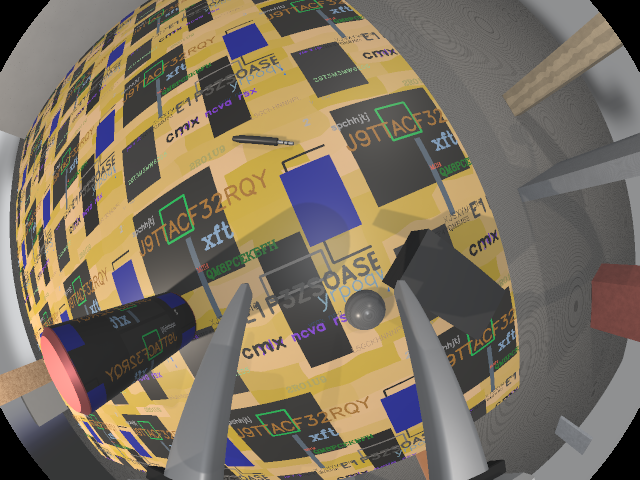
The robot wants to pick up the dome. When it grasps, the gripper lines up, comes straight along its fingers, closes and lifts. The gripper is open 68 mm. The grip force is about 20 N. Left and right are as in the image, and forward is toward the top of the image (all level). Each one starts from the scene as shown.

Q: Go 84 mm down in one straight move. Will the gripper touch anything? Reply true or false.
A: true

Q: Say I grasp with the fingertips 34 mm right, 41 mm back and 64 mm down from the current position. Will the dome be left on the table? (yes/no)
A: yes

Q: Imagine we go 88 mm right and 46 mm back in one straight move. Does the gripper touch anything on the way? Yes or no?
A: No
